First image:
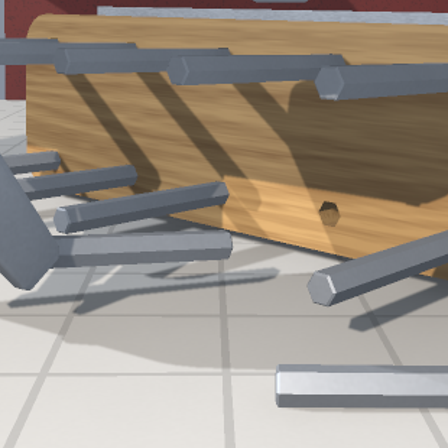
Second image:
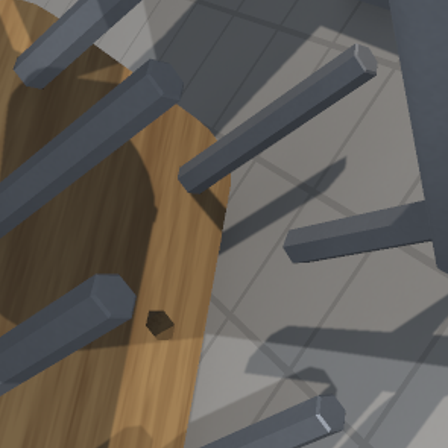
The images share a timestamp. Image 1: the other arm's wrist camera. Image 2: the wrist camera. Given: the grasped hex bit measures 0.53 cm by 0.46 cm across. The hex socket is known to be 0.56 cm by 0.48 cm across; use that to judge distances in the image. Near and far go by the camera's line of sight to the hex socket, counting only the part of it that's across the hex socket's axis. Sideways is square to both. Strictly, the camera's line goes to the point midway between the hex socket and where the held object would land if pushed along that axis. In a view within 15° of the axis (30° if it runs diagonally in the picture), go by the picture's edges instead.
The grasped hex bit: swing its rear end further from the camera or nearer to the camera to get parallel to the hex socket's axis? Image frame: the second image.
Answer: further

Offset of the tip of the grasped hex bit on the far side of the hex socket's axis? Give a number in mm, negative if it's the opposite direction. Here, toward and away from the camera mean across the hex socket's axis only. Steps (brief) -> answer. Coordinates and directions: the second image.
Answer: The second image: tip at (297, 246), hex socket at (160, 325)
The first image: tip at (227, 244), hex socket at (329, 214)
Let g be the gap along the axis, d the offset away from the second image's camera, and s the offset downward in the second image
s ≈ 0.0 mm
In the second image it looks 21.5 mm out along the axis: 0.68 g + 0.74 d = 21.5
In the first image it looks 18.1 mm out along the axis: 0.62 g - 0.42 d + 0.66 s = 18.1
Solving: g = 30.1 mm, d = 1.4 mm
Answer: 1.4

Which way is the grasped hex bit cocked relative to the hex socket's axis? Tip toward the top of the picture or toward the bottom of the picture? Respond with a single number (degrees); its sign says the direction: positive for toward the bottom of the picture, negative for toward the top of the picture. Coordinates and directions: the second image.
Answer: -10
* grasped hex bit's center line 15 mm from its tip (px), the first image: (144, 248)
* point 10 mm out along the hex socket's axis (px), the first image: (297, 221)
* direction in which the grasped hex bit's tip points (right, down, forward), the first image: [0.87, 0.02, 0.50]
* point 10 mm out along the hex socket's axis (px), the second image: (200, 302)
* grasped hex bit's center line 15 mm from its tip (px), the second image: (362, 234)
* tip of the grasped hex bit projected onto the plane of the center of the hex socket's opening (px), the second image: (165, 322)
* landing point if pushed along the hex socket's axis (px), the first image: (333, 218)

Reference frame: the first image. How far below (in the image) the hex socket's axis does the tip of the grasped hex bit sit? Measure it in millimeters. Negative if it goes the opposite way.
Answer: 1.1

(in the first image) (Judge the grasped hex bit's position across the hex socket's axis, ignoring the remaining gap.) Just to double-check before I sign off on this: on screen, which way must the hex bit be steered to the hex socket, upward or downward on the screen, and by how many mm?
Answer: Upward, 1.1 mm

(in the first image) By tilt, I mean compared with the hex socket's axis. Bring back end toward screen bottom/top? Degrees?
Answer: Toward screen bottom, 10°

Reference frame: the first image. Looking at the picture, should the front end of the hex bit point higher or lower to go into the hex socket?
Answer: higher
